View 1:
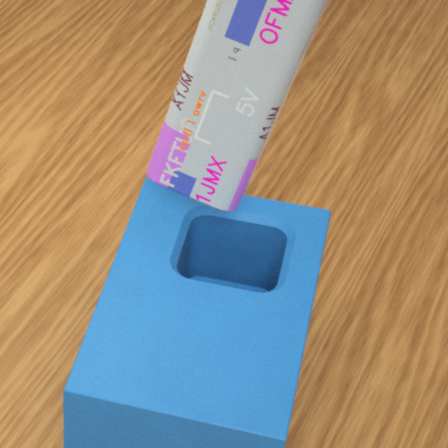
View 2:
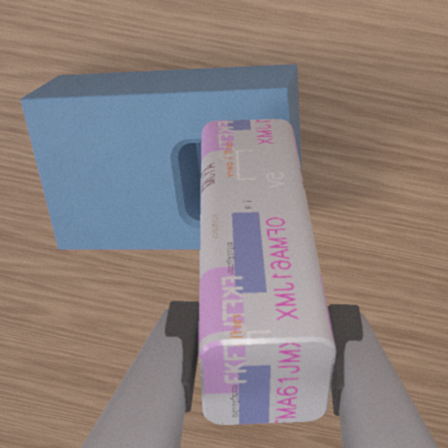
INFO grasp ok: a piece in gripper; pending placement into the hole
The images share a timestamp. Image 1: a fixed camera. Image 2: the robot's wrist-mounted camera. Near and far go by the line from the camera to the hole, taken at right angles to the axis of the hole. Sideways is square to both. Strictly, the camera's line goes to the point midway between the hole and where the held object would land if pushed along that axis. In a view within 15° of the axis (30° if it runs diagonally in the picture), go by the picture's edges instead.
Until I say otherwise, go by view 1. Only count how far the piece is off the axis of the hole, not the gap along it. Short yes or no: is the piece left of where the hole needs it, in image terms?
Yes
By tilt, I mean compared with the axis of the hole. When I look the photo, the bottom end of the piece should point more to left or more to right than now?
right
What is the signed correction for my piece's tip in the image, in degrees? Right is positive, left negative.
13°
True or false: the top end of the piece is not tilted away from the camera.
False
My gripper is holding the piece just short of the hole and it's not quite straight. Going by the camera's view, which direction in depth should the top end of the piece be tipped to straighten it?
Toward the camera
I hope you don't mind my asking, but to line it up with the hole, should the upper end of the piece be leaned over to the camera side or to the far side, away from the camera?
Camera side
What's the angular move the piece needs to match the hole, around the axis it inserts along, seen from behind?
5 degrees counterclockwise
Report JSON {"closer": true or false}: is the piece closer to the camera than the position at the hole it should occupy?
{"closer": false}
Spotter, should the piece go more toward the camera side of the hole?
Yes
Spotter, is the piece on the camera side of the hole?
No
